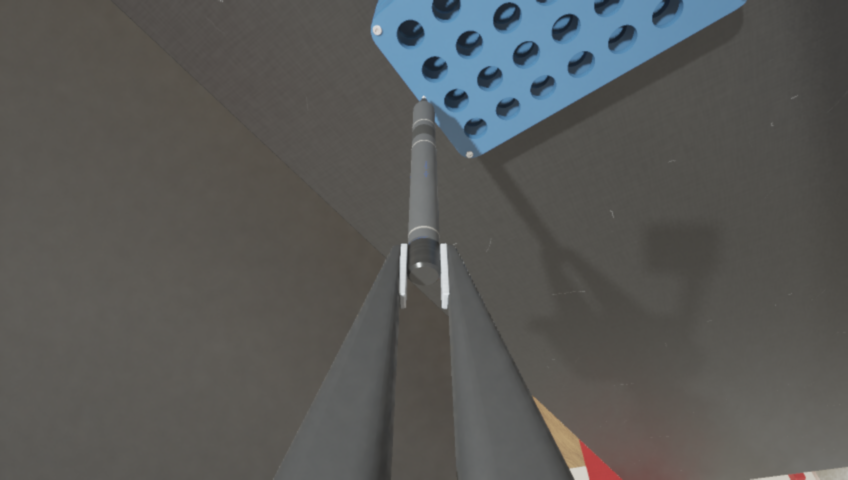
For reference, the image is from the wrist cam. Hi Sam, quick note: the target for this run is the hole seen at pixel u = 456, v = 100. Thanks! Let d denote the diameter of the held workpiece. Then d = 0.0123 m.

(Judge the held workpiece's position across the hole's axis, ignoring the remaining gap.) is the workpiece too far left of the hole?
yes
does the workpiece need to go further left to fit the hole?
no
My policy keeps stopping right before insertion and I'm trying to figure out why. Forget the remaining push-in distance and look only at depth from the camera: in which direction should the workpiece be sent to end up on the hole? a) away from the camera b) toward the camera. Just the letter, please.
a
